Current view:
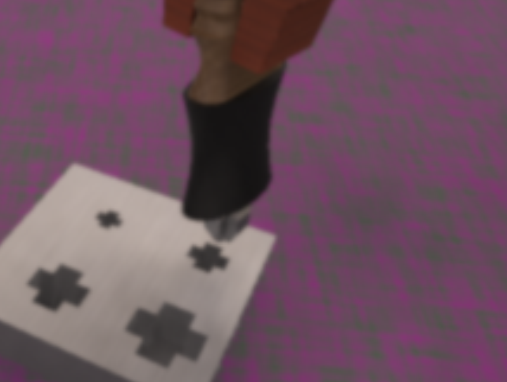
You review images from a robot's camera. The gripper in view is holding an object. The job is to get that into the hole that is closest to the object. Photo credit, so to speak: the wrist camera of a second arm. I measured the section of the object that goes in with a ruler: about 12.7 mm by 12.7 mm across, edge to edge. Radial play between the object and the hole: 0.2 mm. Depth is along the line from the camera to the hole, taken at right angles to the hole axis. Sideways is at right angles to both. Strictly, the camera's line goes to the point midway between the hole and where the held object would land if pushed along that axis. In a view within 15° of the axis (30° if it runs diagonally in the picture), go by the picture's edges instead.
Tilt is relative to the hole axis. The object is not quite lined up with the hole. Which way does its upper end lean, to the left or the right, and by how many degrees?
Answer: To the left, 9.6°
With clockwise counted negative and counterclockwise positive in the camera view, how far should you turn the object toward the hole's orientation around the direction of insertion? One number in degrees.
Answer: +20.3°
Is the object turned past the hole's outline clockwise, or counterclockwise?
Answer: clockwise
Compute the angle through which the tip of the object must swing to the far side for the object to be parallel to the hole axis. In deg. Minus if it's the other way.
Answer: 1.6
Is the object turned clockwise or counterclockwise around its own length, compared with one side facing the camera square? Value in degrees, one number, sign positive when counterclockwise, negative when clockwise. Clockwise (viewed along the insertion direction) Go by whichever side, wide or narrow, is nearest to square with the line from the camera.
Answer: -35.8
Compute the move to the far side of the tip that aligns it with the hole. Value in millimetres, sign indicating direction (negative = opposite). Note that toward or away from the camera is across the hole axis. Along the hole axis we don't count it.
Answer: 2.0
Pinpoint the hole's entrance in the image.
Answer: [208, 257]
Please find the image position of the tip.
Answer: [224, 236]
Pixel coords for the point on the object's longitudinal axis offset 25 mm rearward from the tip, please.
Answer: [229, 166]
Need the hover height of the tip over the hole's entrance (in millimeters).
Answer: 12.3 mm
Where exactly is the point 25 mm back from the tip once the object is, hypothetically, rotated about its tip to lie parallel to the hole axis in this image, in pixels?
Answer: [244, 170]
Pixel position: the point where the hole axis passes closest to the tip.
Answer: [216, 229]
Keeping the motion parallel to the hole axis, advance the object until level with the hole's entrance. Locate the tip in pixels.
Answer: [215, 263]
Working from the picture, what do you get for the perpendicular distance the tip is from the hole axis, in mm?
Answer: 3.5 mm
